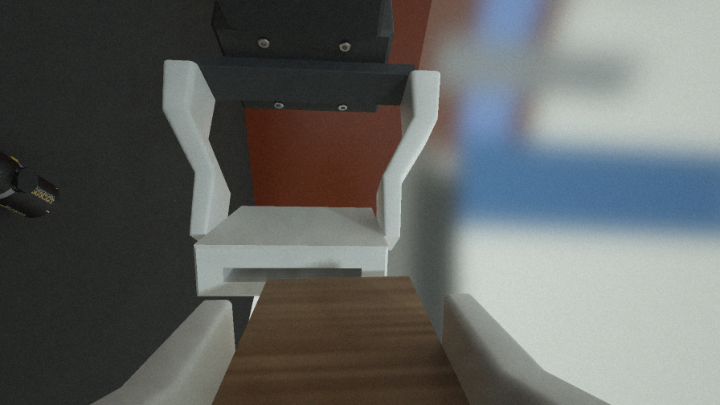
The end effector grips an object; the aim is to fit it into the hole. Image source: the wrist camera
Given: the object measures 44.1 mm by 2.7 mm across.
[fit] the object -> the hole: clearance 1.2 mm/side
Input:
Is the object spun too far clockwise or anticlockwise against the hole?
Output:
anticlockwise

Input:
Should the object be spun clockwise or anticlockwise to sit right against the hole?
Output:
clockwise

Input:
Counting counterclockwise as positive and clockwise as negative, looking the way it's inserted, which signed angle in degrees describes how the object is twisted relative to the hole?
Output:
2°

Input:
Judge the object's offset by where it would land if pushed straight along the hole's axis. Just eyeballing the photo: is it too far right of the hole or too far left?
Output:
It's too far right.

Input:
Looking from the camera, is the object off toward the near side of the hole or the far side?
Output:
Near side

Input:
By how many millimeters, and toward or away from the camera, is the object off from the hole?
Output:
4 mm toward the camera.
